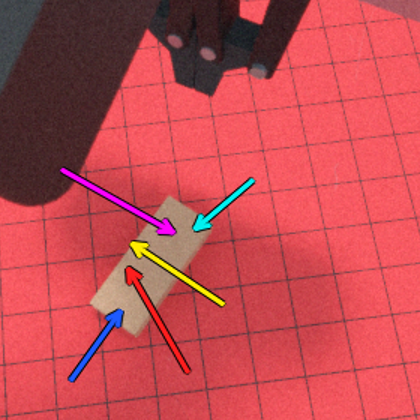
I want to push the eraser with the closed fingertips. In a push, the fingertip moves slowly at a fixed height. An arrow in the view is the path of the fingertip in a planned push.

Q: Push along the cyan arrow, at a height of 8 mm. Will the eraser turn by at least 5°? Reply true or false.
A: false
